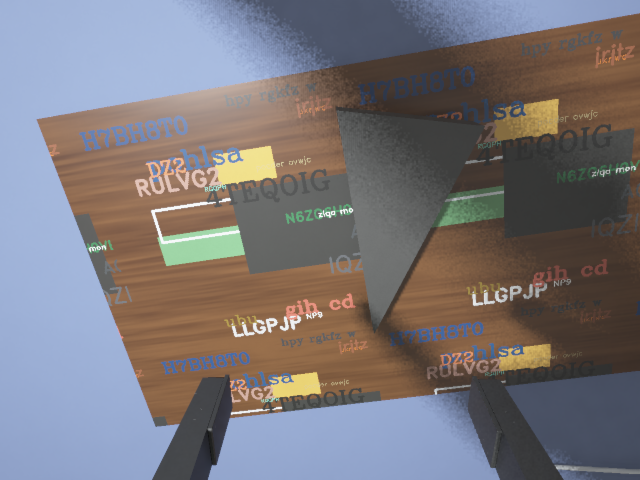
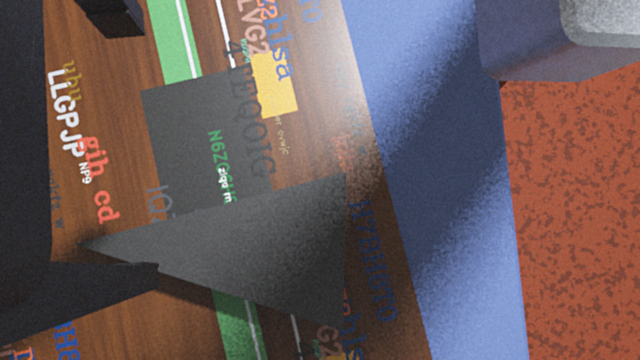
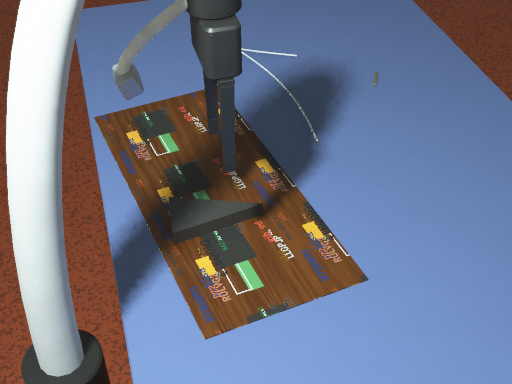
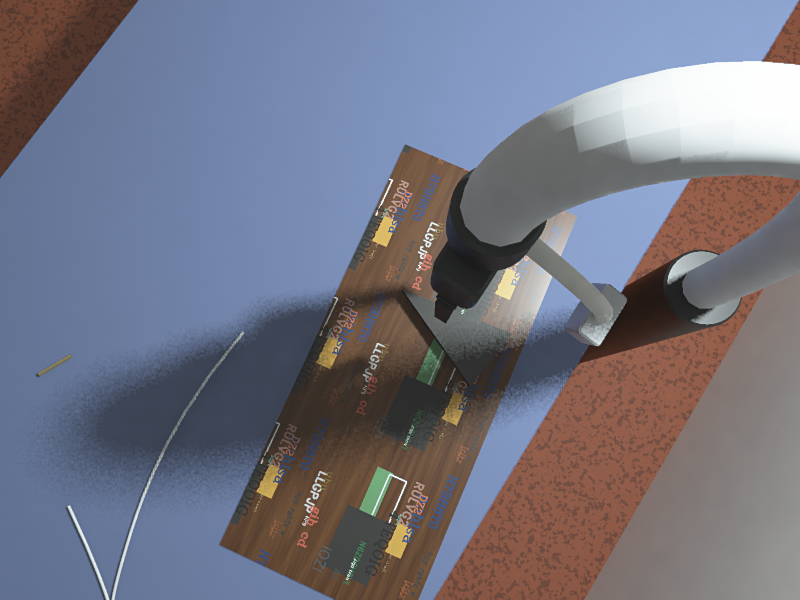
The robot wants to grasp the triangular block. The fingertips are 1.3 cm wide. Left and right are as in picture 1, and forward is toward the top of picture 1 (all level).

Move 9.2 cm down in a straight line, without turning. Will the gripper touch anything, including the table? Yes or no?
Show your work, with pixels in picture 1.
Path of the gripper's tip: (349, 391) to (341, 266)
Height above the table: 14.0 cm to 4.8 cm
Nothing is in the way.
Answer: No
